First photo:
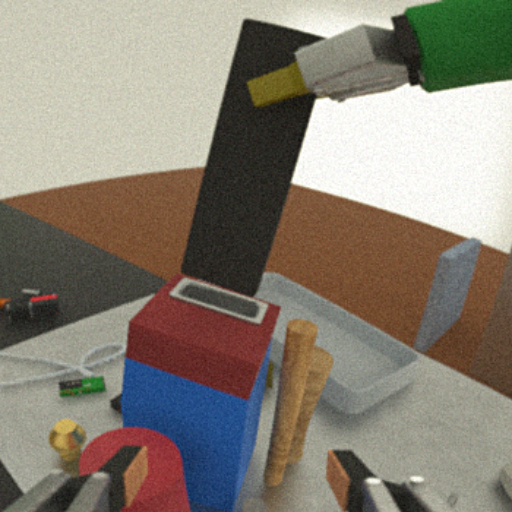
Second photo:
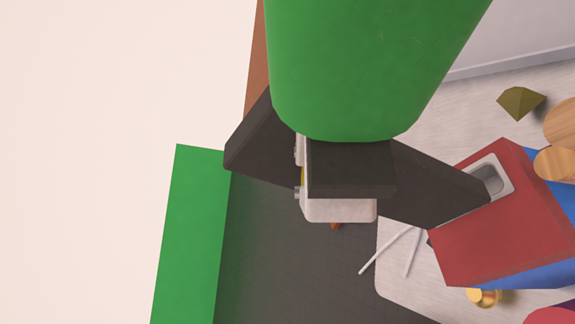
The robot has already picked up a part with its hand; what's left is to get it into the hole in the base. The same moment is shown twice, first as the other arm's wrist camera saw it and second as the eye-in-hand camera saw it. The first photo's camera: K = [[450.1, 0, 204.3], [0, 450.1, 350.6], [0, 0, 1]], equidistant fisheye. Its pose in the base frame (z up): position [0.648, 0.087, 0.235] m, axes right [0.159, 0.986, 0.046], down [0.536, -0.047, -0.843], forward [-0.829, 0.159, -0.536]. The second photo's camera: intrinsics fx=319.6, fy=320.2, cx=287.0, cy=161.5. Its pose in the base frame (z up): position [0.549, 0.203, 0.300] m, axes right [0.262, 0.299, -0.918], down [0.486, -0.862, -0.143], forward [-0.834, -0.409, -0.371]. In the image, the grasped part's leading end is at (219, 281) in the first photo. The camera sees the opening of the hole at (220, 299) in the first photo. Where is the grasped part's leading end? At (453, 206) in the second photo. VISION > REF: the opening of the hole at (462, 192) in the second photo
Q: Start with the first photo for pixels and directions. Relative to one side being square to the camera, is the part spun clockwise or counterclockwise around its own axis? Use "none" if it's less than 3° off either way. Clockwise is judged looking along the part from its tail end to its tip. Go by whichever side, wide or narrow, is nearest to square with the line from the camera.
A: Clockwise

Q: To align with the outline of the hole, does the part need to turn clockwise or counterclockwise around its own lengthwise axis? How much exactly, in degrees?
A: 0°

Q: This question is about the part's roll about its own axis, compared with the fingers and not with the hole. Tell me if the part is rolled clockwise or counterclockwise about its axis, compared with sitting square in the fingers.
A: Counterclockwise

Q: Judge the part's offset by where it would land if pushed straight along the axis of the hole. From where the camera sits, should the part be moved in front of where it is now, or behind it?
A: behind

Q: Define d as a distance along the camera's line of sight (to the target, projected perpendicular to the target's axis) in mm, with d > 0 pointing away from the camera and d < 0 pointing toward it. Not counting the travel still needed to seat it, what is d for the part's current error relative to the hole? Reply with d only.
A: -12.5

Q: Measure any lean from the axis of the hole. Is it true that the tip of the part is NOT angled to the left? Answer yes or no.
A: no

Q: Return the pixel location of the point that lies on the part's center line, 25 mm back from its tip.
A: (231, 238)

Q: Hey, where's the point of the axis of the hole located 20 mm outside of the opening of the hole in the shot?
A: (227, 268)

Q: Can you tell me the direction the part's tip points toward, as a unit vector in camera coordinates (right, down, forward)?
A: [-0.23, 0.83, 0.51]

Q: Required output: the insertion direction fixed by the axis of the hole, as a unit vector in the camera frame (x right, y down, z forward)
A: [-0.18, 0.81, 0.56]

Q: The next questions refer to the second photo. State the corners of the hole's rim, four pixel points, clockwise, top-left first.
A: (427, 195), (489, 161), (504, 187), (437, 220)

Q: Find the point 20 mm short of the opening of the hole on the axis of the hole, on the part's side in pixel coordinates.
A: (442, 186)

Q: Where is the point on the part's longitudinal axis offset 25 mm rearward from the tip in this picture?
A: (426, 196)

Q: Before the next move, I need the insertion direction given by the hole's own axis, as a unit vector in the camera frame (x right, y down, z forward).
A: [0.85, 0.22, 0.47]

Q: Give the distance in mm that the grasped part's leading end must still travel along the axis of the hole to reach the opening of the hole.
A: 16.7 mm

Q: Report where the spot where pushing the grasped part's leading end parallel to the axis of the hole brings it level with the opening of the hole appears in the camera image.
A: (470, 210)

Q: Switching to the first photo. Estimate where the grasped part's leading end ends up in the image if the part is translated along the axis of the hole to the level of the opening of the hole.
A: (213, 308)

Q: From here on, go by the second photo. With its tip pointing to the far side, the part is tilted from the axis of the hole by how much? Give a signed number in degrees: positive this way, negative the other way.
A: -1

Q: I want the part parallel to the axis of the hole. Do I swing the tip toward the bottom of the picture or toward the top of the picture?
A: Up

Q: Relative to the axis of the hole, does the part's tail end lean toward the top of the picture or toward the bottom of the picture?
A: Up
